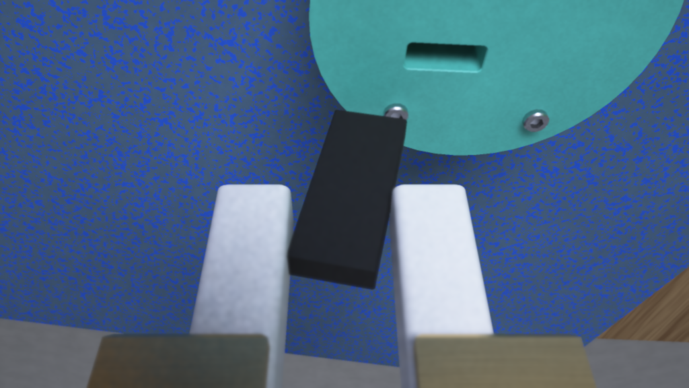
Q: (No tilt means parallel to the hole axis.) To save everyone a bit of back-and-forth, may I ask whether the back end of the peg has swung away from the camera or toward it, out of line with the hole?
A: Toward
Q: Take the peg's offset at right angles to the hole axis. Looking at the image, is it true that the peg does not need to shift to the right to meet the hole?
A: No
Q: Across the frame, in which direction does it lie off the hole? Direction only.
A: left
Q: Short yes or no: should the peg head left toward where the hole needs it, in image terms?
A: No
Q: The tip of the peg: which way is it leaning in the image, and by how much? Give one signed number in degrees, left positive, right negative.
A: -12°
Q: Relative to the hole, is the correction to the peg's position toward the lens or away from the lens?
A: Toward the lens
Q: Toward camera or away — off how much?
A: 10.4 mm away from the camera.
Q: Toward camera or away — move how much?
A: 10.4 mm toward the camera.
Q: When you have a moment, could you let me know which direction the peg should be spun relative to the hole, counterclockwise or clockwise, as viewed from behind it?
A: Clockwise
